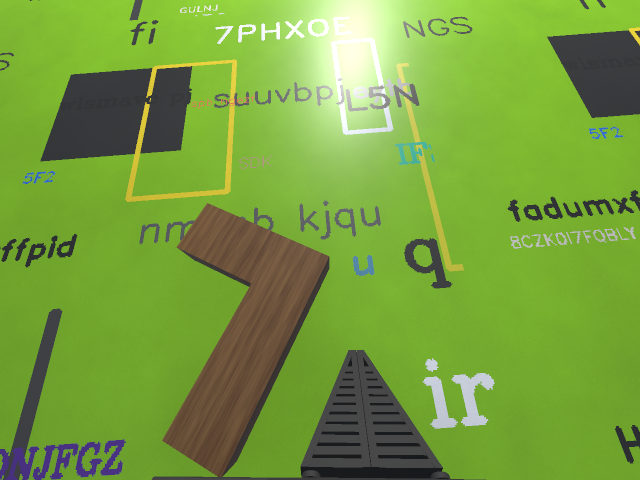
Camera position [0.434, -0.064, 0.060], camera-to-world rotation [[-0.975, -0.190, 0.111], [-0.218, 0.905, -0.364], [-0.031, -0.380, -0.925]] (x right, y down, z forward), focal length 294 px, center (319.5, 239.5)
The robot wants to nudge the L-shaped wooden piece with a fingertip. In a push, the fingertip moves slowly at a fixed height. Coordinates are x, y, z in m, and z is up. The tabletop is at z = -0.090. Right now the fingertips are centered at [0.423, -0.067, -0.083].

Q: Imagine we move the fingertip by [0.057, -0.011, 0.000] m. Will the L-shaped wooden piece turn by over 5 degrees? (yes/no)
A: no
